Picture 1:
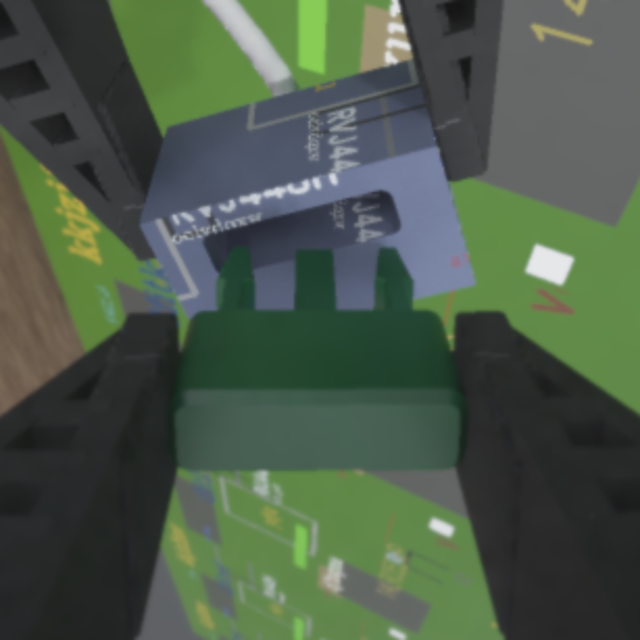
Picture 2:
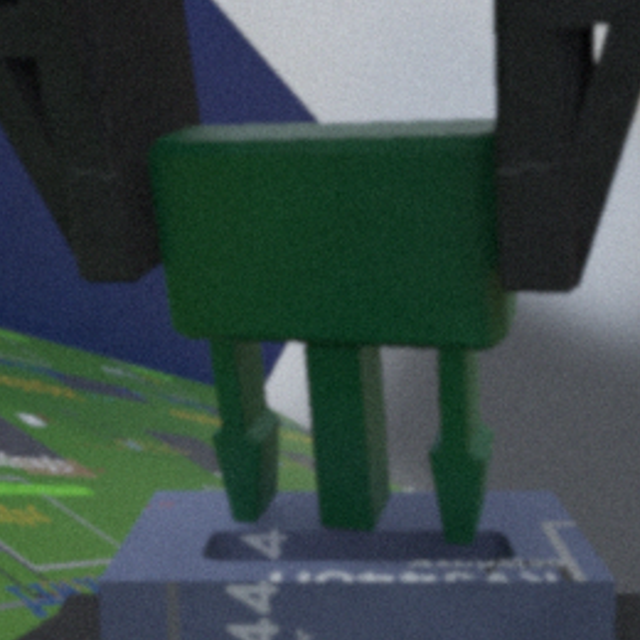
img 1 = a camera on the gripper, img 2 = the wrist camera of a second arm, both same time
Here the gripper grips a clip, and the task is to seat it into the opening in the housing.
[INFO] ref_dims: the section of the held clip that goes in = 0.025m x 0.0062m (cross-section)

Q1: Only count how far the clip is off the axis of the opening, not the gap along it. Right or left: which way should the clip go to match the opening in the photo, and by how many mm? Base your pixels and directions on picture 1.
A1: Left, 2 mm

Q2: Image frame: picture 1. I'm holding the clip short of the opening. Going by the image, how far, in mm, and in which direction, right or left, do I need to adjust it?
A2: 2 mm, left

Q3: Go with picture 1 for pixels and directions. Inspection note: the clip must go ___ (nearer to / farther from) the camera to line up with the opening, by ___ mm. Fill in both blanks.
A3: Nearer to, 5 mm

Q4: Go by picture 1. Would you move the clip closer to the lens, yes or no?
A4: Yes

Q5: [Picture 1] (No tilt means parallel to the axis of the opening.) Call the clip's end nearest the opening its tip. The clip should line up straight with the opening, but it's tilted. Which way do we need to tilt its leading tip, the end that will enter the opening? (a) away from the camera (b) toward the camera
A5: b

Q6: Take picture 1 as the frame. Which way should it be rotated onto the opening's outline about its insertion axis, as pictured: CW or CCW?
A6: CCW

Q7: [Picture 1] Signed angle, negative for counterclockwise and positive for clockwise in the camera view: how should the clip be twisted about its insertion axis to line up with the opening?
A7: -18°

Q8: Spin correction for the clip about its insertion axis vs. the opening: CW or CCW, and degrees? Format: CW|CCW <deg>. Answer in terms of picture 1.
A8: CCW 18
